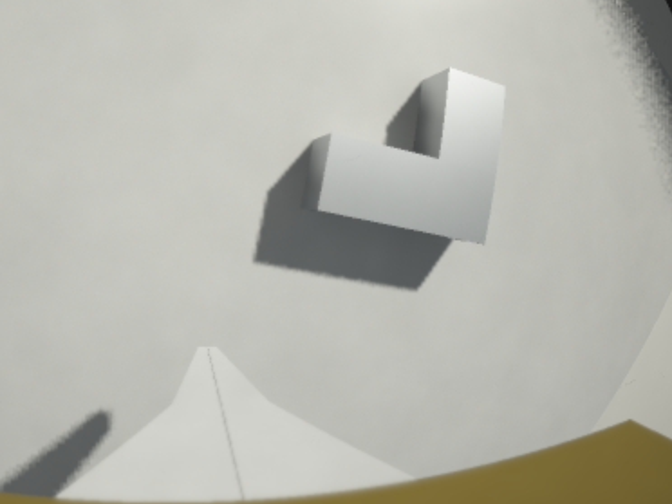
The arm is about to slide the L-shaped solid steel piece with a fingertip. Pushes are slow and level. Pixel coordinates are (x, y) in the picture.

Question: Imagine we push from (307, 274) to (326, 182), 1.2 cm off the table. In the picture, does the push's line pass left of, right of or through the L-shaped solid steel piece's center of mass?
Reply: Left of it

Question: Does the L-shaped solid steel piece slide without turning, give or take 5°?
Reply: No
